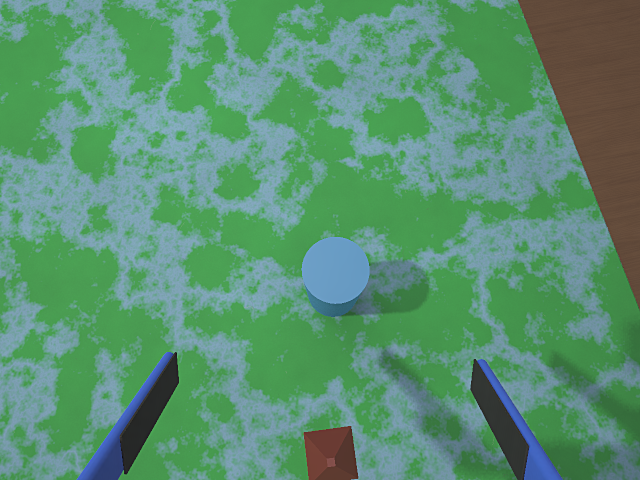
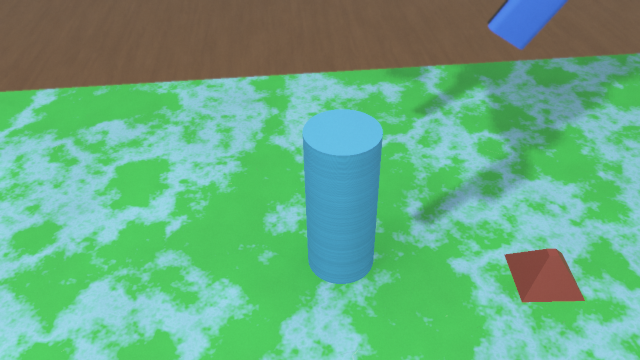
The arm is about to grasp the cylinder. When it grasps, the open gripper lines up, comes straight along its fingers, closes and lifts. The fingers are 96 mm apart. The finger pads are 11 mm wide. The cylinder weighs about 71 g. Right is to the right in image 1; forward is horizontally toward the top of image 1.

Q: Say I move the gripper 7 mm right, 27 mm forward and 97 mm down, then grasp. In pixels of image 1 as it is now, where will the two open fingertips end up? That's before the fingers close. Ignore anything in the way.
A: (251, 311) and (424, 315)

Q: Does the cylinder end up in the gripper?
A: No
